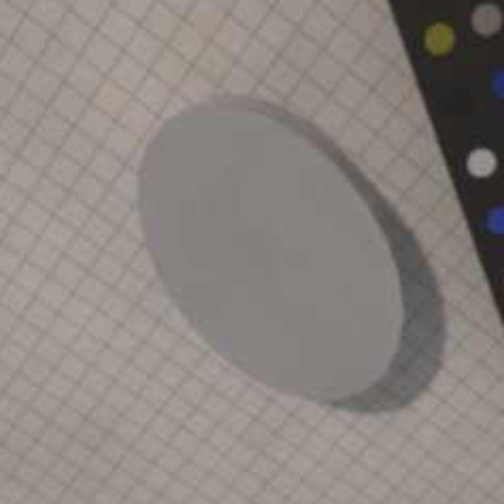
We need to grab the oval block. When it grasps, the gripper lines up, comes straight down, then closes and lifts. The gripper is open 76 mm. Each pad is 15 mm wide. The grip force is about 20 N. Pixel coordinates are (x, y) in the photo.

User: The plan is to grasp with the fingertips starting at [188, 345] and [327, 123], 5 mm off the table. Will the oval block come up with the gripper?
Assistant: Yes
